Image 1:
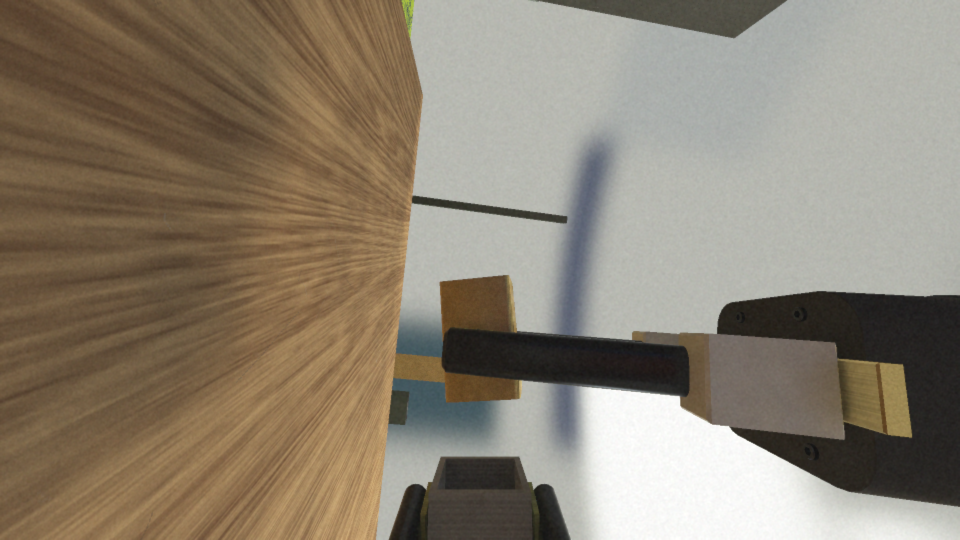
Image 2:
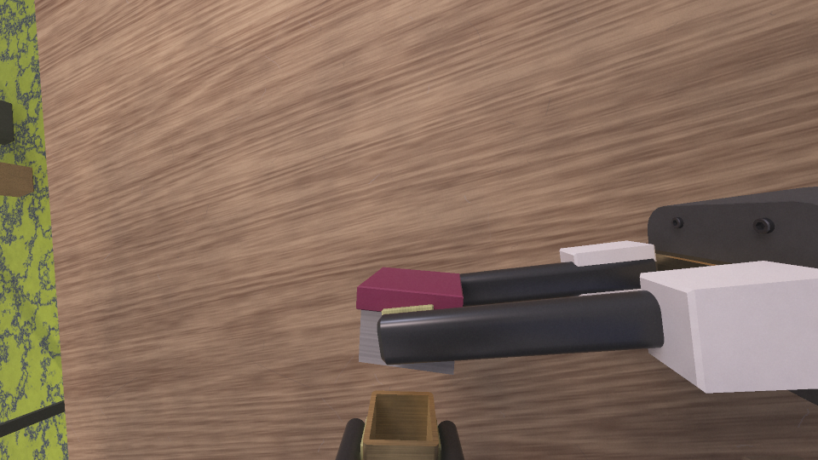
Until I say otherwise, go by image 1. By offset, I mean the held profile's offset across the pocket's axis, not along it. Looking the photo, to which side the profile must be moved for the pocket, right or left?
Left
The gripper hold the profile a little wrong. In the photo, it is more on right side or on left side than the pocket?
Right side
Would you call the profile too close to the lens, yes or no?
No
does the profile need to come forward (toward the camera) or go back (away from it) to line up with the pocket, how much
forward, 2.2 mm
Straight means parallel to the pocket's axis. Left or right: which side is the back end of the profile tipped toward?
Left
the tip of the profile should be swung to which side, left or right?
left
